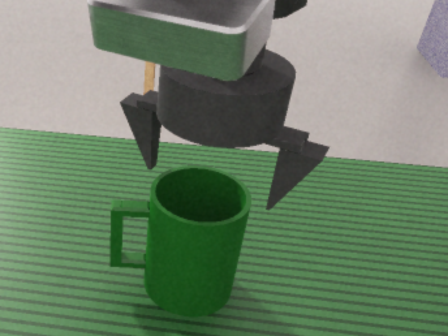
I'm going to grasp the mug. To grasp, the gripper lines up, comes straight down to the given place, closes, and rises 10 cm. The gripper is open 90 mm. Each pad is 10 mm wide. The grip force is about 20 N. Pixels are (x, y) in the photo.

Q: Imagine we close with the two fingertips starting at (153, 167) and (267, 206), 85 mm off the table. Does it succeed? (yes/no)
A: yes
